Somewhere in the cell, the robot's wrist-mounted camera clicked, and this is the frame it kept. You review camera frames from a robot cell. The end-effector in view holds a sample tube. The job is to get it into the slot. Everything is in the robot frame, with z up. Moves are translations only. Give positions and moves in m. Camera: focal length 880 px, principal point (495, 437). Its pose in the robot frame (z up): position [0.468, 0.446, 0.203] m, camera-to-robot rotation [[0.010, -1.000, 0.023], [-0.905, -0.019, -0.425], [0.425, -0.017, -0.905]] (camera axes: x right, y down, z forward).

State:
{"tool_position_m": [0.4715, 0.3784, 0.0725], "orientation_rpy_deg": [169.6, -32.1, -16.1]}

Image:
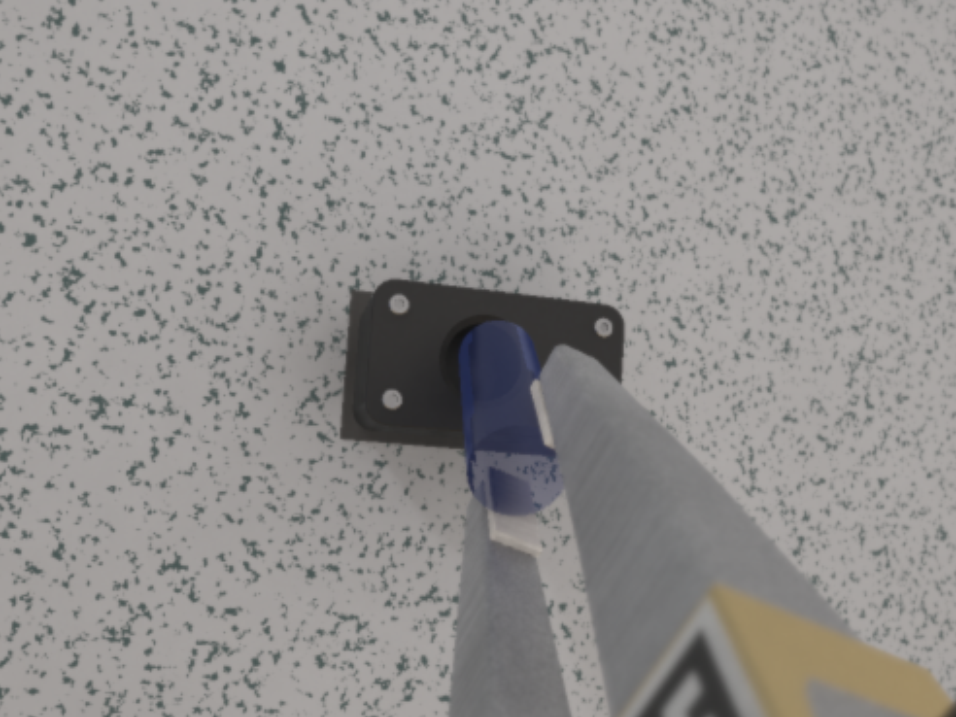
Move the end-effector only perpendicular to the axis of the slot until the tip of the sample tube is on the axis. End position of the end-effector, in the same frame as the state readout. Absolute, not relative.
[0.4716, 0.3784, 0.0725]

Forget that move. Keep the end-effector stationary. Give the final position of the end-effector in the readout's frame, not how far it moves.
[0.4715, 0.3784, 0.0725]
